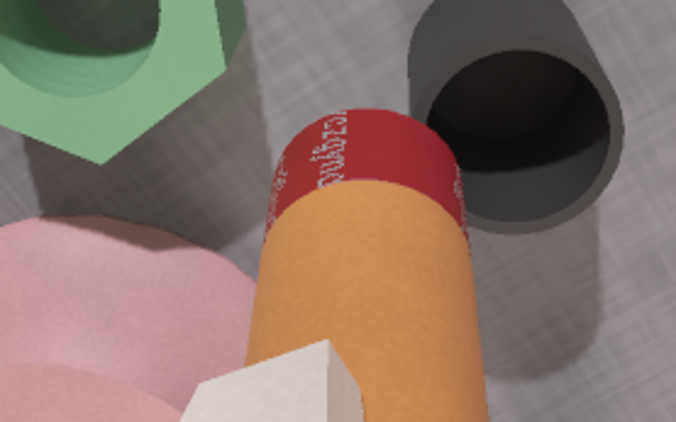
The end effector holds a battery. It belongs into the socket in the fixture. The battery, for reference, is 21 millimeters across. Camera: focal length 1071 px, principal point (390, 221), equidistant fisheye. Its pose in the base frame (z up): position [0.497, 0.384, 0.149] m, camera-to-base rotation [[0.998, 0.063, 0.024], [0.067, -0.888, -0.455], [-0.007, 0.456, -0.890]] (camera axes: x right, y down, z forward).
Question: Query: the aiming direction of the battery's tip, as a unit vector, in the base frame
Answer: [-0.02, 0.12, -0.99]
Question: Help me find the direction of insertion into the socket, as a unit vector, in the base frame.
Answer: [0.00, 0.00, -1.00]
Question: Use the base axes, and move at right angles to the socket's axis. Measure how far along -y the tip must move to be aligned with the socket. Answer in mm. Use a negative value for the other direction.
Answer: -2
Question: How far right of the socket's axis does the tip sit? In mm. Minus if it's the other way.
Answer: -18
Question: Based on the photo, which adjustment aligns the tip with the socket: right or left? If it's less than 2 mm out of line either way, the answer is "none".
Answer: right
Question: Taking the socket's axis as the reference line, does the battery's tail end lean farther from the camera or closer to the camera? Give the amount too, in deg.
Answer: farther, 7 deg
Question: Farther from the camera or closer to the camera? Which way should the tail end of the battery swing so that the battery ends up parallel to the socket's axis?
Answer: closer
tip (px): (367, 190)
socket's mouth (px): (517, 139)
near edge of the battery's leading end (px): (355, 107)
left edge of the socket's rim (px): (424, 148)
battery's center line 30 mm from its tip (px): (363, 372)
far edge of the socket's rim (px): (523, 222)
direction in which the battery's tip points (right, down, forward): [-0.01, -0.56, 0.83]
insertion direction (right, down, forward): [0.01, -0.46, 0.89]
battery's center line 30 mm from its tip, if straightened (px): (358, 339)
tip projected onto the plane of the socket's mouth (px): (370, 147)
